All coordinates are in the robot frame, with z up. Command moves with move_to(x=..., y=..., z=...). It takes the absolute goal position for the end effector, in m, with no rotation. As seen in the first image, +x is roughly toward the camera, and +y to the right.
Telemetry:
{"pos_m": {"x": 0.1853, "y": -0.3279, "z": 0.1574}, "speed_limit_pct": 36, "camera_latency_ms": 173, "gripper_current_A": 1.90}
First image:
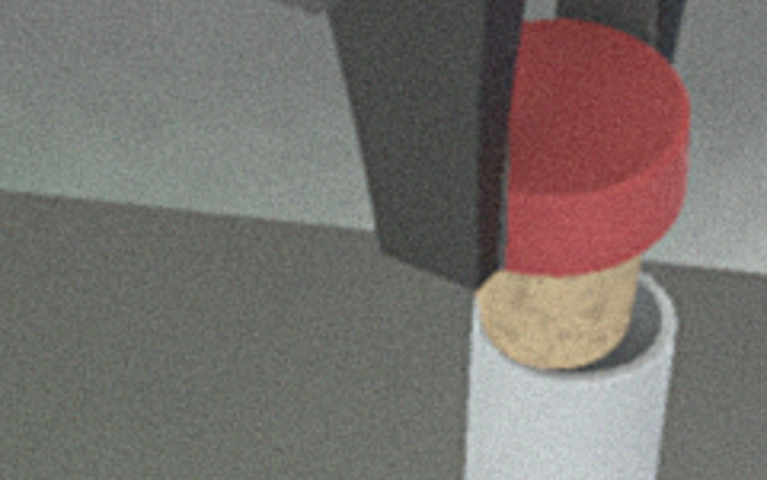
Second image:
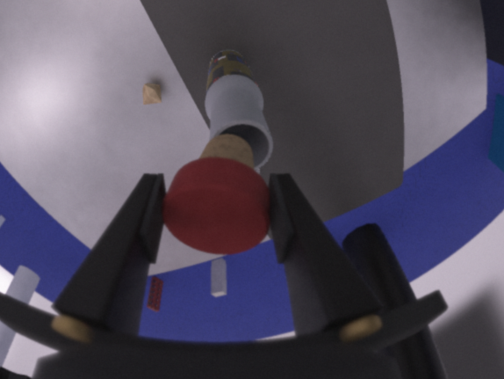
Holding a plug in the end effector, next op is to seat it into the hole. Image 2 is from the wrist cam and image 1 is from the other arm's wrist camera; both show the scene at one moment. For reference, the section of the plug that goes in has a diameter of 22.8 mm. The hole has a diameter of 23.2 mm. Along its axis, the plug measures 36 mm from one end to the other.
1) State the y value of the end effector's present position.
-0.3279 m
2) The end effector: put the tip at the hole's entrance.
move_to(x=0.1801, y=-0.3261, z=0.1530)
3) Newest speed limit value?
36%
